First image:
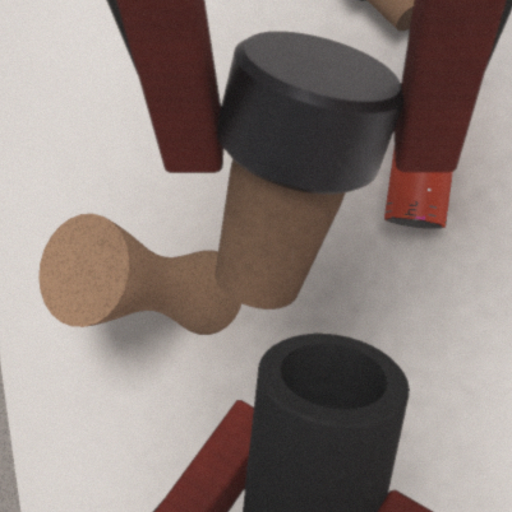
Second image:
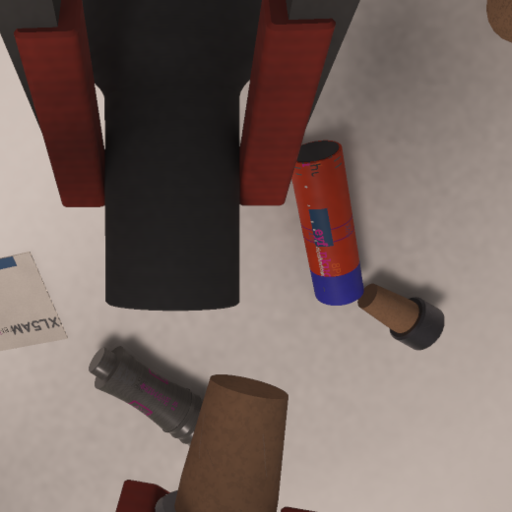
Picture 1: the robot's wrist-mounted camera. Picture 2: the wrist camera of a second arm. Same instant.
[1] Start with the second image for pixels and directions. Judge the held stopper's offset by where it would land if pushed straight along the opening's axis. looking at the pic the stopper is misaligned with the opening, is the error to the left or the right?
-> to the right
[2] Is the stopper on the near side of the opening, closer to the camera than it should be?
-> Yes
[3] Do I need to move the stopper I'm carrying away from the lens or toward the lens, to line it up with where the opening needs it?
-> I need to move it away from the lens.
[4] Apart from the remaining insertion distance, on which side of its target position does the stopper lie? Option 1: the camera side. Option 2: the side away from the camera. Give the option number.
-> 1
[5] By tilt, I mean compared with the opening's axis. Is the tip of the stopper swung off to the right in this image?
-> Yes.
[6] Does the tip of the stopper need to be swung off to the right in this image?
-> No.
